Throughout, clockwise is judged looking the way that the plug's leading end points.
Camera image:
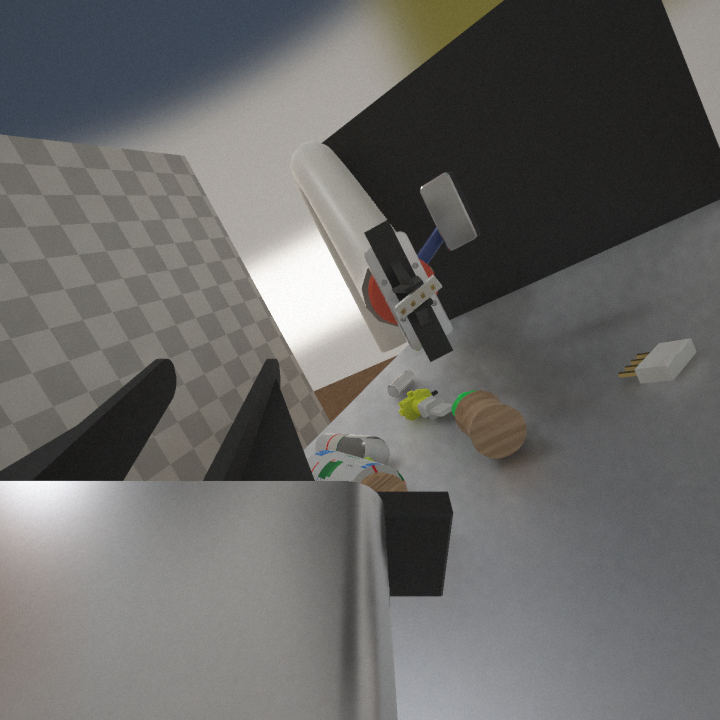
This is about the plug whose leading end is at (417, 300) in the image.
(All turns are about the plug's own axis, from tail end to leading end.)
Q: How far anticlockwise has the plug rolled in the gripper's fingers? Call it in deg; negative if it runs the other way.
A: -12
